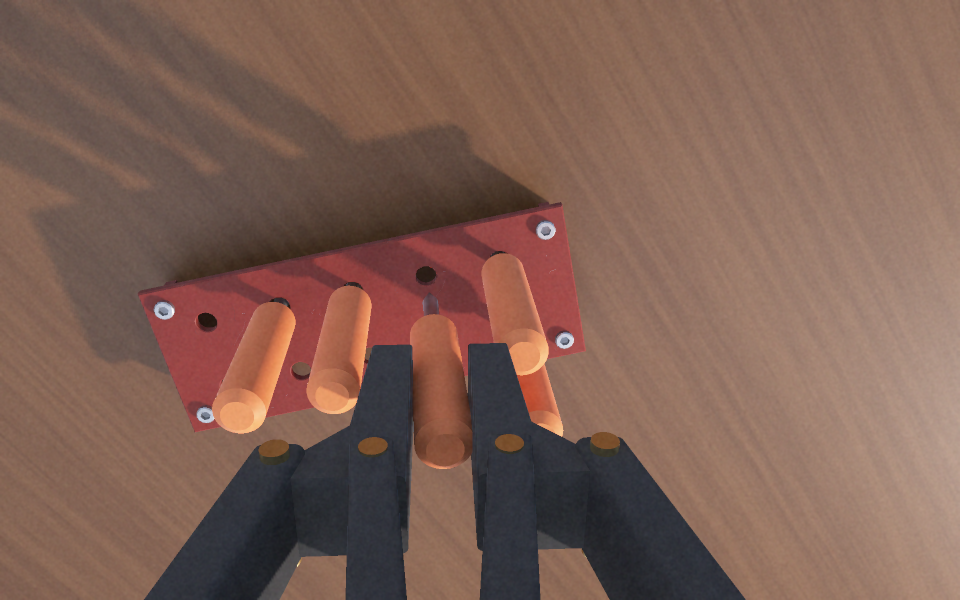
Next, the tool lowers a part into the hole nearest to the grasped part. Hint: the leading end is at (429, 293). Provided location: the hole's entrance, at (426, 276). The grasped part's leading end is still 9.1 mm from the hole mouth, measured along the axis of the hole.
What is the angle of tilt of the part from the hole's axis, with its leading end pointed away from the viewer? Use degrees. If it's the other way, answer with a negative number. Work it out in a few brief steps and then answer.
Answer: Leading end at (429, 293)
50 mm back along its center line: (439, 394)
If it were straight, that would be at (432, 394)
The difference has a component of 0.5 px away from the viewer
At about 4.4 px/mm, that's 0.5 / 4.4 = 0.1 mm
Its rear end leans asin(0.1 / 50) = 0° that way
=> 0
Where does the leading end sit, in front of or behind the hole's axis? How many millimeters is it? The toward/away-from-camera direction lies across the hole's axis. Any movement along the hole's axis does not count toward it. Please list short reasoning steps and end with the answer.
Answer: Leading end at (429, 293), hole at (426, 276)
Gap along the axis ≈ 9.1 mm
Pushed straight in, it lands at (429, 279)
Its miss has a component of 3.5 px away from the viewer
Scale that way ≈ 3.51 px/mm
Offset = 3.5 / 3.51 = 1.0 mm
=> behind, 1.0 mm
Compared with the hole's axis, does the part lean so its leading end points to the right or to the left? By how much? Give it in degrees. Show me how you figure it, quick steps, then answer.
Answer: Leading end at (429, 293)
50 mm back along its center line: (439, 394)
If it were straight, that would be at (432, 394)
The difference has a component of 7.7 px to the right
At about 5.08 px/mm, that's 7.7 / 5.08 = 1.5 mm
Its rear end leans asin(1.5 / 50) = 2° that way, so its leading end points to the left
=> left, 2°
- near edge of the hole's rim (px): (425, 266)
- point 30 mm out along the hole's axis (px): (426, 325)
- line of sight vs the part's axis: 24°
